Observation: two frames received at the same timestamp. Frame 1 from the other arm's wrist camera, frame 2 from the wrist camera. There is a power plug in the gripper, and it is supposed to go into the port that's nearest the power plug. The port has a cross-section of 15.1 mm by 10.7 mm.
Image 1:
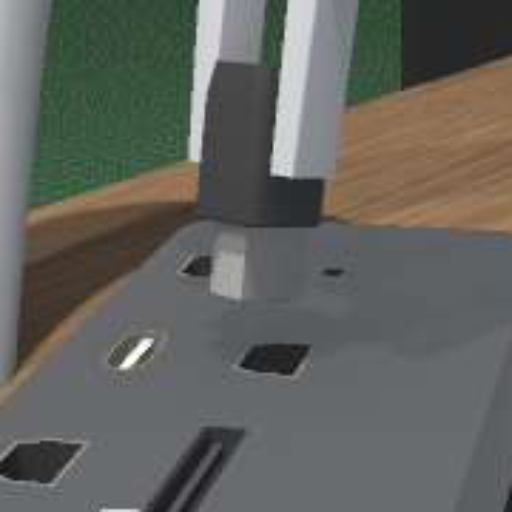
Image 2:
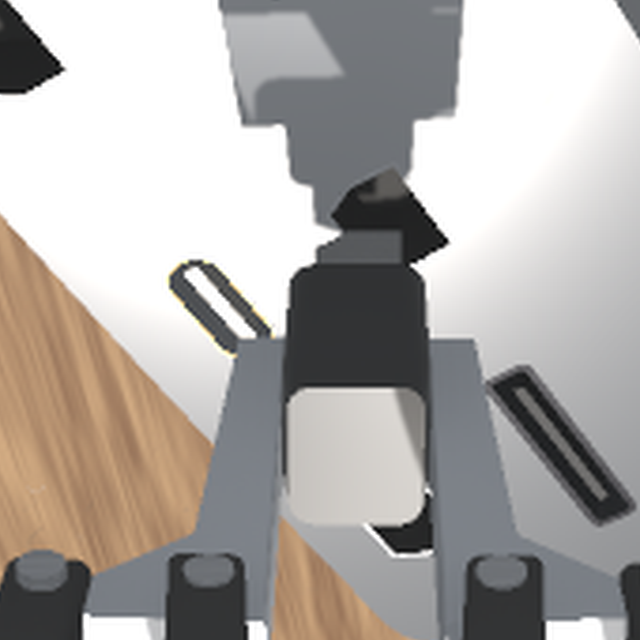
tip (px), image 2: (357, 284)
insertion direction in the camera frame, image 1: [0.00, 0.95, 0.30]
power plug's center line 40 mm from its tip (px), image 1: (272, 69)
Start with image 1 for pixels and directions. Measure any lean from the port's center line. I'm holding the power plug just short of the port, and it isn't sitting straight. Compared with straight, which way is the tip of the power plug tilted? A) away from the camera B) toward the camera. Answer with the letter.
B
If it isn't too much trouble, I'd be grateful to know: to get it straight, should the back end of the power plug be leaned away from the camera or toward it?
Toward
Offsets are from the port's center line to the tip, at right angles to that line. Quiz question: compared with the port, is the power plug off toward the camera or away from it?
Away from it
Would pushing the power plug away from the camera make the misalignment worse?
Yes
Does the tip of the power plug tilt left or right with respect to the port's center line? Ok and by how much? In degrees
left, 7.1°
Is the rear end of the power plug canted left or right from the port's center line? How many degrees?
right, 7.1°
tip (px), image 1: (251, 295)
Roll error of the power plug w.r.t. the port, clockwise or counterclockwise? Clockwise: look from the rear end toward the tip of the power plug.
clockwise
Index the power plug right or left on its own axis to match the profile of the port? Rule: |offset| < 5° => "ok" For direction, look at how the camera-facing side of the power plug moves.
right
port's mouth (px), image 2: (387, 224)
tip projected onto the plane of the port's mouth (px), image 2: (352, 230)
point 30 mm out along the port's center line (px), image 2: (404, 380)
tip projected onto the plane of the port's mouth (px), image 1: (253, 353)
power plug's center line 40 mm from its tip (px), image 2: (356, 454)
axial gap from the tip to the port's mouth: 11.0 mm
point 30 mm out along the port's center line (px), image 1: (269, 195)
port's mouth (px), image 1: (274, 358)
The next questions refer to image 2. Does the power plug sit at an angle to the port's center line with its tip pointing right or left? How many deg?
right, 2.0°
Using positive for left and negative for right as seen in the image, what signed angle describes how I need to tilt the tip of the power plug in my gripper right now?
2.0°
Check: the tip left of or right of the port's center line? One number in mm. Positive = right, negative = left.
-4.5
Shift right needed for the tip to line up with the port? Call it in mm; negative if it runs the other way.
4.5
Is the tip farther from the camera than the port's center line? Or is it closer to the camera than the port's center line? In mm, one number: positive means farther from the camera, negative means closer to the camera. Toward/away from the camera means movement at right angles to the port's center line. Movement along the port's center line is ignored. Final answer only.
0.5
